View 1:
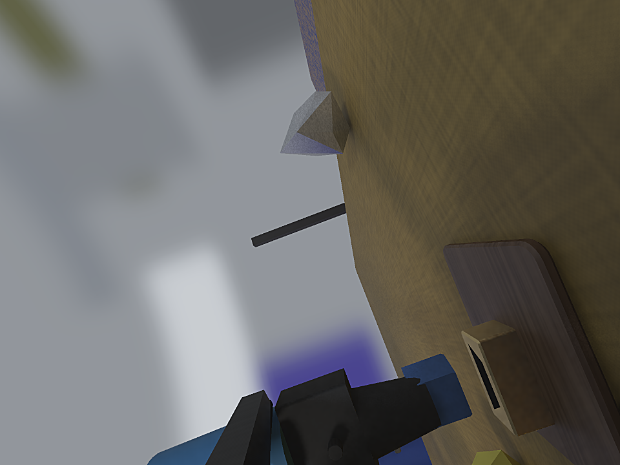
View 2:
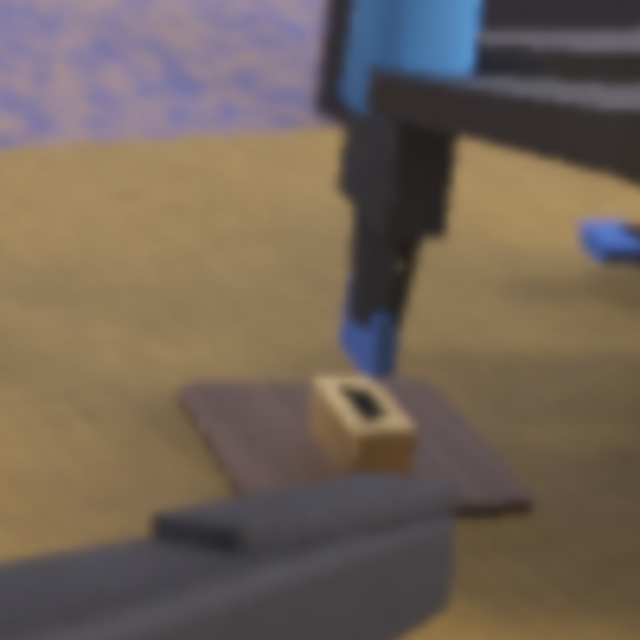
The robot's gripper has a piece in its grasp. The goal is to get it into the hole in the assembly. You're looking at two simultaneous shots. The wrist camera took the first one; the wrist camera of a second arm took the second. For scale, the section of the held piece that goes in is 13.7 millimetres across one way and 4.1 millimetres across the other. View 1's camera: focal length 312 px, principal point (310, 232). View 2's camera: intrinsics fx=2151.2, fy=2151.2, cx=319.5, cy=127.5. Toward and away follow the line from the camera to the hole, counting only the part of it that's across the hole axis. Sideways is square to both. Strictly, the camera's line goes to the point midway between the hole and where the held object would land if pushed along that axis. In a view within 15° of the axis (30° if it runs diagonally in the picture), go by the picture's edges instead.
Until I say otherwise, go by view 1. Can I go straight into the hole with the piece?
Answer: Yes. It's lined up and straight, so slide it straight in.
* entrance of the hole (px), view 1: (485, 380)
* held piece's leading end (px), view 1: (459, 388)
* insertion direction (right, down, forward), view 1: [0.93, -0.35, -0.05]
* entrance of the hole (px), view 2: (364, 402)
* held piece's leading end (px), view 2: (369, 364)
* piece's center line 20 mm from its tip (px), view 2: (388, 220)
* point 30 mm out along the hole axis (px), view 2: (390, 186)
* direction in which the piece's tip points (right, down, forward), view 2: [-0.12, 0.96, 0.26]
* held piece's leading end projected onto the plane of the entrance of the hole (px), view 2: (364, 402)
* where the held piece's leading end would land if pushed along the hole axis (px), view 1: (485, 380)
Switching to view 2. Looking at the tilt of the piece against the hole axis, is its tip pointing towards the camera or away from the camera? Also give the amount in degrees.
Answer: 0.3° away
